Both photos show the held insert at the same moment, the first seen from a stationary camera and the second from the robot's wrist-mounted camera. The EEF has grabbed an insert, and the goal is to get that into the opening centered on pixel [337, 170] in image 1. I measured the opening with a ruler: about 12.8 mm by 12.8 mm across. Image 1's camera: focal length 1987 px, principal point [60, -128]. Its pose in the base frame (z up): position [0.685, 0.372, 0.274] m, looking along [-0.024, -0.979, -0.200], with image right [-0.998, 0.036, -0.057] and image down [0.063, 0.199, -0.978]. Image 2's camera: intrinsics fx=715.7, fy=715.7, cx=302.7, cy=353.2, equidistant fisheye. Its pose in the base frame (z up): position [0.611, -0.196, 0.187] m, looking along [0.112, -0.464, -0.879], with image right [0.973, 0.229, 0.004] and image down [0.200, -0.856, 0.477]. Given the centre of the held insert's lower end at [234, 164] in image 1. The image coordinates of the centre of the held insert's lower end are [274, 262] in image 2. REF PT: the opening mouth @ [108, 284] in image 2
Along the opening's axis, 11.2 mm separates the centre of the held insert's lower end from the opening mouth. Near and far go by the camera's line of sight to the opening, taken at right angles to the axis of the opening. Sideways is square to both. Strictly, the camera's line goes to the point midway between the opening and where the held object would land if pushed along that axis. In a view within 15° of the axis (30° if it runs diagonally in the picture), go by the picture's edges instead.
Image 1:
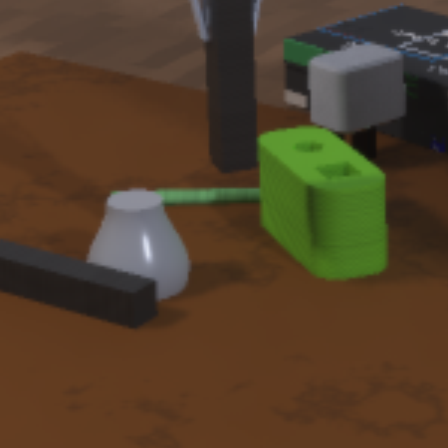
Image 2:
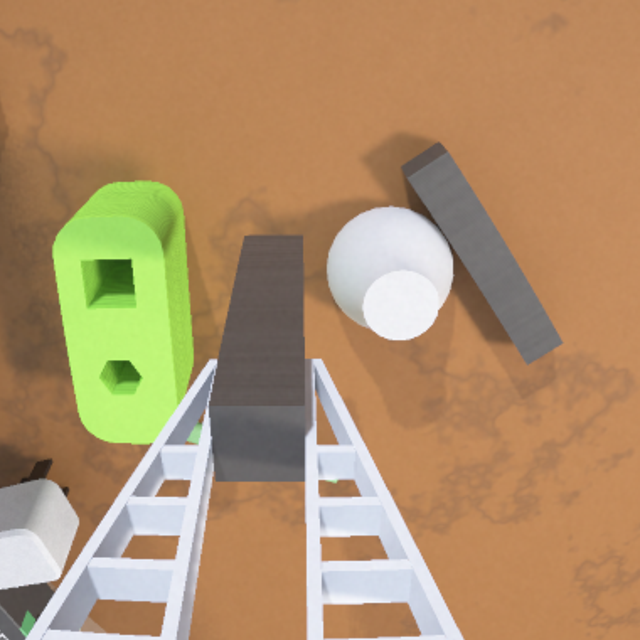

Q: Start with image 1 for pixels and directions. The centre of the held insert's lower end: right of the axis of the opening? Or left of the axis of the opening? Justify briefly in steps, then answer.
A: Tip at [234, 164], opening at [337, 170]
Gap along the axis ≈ 11.2 mm
Pushed straight in, it lands at [235, 196]
Its miss has a component of 102.9 px left
Scale that way ≈ 2.98 px/mm
Offset = 102.9 / 2.98 = 34.5 mm
Answer: Left
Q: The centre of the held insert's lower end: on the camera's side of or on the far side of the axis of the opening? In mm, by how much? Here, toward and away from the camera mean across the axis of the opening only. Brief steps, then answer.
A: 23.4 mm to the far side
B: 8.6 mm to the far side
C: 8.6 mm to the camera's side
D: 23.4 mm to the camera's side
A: Image 1: tip at [234, 164], opening at [337, 170]
Image 2: tip at [274, 262], opening at [108, 284]
Let g be the gap along the axis, d the offset away from image 1's camera, and s the offset to the right in image 1
s ≈ -34.5 mm
In image 1 it looks 2.1 mm out along the axis: 0.94 g + 0.35 d + 0.01 s = 2.1
In image 2 it looks -22.5 mm out along the axis: 0.46 g + 0.86 d + 0.22 s = -22.5
Solving: g = 11.3 mm, d = -23.4 mm
Answer: D
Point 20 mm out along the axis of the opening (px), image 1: [335, 114]
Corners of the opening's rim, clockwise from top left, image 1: [313, 166], [347, 161], [362, 173], [327, 179]
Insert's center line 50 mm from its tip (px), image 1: [228, 19]
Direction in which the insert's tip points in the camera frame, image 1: [0.06, 0.98, 0.20]
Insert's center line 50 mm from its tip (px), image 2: [263, 381]
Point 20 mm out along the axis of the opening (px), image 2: [86, 320]
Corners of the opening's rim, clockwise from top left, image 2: [80, 260], [131, 258], [136, 308], [86, 308]
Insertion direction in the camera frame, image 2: [0.00, -0.48, 0.88]
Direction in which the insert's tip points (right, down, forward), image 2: [0.00, -0.48, 0.88]
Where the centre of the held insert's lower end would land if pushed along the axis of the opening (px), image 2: [276, 244]
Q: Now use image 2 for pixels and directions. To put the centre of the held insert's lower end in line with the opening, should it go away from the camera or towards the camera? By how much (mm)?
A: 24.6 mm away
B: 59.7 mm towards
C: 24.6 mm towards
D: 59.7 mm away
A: A
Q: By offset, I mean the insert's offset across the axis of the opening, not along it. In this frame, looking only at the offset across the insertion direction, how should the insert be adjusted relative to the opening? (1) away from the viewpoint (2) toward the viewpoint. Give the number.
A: 1
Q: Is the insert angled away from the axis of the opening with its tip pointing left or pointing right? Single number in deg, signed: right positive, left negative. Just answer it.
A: 0
